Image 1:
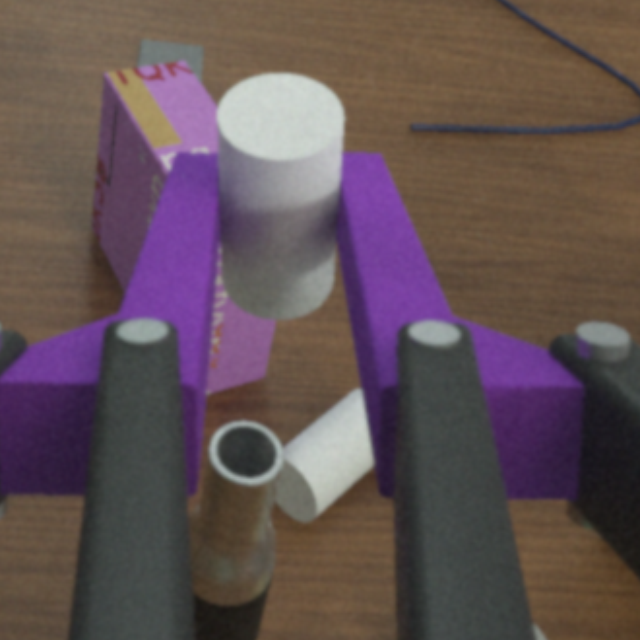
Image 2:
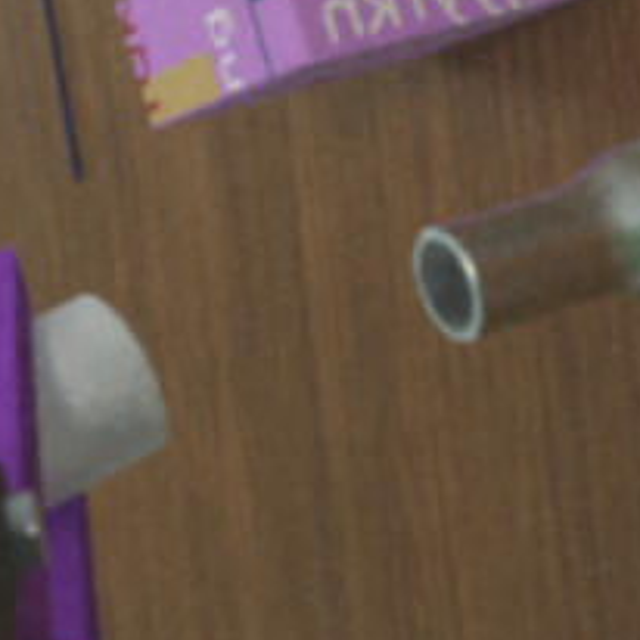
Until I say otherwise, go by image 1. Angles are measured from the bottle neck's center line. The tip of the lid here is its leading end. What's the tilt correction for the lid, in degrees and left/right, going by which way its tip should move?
7° left
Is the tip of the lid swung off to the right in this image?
Yes.
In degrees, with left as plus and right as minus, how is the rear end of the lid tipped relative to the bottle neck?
+7°
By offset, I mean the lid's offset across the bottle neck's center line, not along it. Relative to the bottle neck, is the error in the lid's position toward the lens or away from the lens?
Away from the lens
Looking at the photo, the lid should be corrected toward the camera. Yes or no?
Yes
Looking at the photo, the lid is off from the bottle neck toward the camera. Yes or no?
No
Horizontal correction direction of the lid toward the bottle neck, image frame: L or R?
R
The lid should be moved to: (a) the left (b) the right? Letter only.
b
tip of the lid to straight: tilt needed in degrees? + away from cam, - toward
-7°
